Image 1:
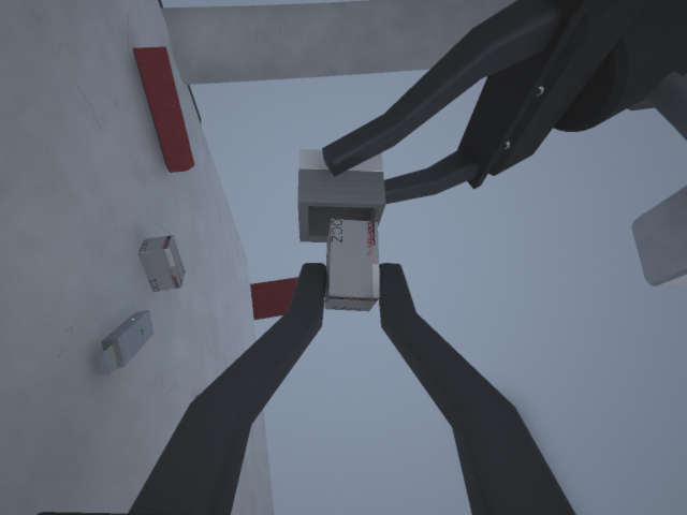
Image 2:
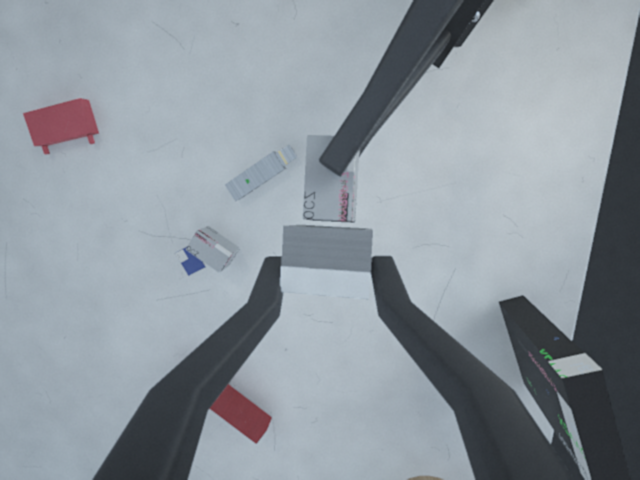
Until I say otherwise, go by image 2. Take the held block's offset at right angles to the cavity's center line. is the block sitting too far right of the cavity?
no
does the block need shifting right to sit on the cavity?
yes
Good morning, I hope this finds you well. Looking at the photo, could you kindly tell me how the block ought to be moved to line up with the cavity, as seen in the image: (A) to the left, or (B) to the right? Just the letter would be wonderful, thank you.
B
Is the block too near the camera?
Yes
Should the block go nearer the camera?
No
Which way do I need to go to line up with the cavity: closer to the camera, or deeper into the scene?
Deeper into the scene.
